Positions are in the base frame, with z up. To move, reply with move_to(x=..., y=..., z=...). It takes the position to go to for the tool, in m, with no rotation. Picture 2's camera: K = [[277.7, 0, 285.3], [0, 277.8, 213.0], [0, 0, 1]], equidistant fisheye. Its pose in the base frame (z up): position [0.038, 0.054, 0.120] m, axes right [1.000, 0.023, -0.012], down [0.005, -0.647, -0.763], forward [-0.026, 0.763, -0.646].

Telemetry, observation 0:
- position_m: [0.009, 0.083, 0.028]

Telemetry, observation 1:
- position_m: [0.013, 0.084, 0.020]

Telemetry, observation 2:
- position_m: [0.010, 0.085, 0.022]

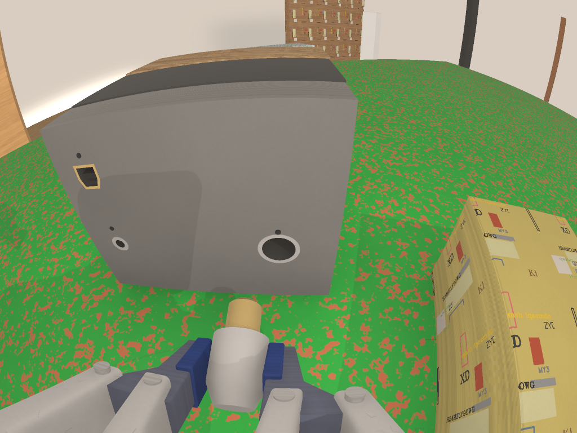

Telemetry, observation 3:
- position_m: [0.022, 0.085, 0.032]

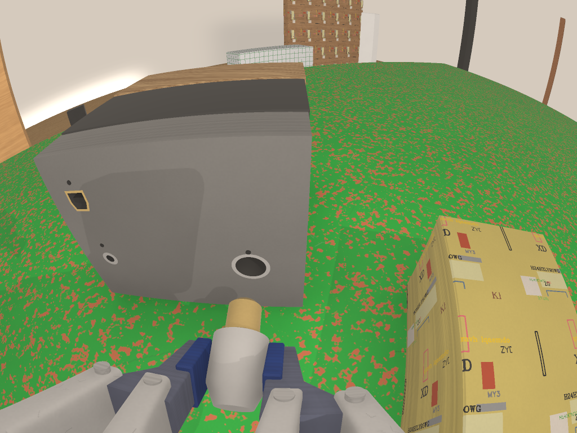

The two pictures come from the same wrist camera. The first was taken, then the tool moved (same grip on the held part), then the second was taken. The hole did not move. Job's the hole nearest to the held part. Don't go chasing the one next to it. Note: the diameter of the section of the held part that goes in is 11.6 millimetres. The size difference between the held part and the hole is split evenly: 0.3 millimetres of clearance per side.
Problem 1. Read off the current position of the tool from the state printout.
[0.022, 0.085, 0.032]
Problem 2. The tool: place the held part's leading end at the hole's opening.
move_to(x=0.022, y=0.102, z=0.032)
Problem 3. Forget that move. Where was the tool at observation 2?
[0.010, 0.085, 0.022]
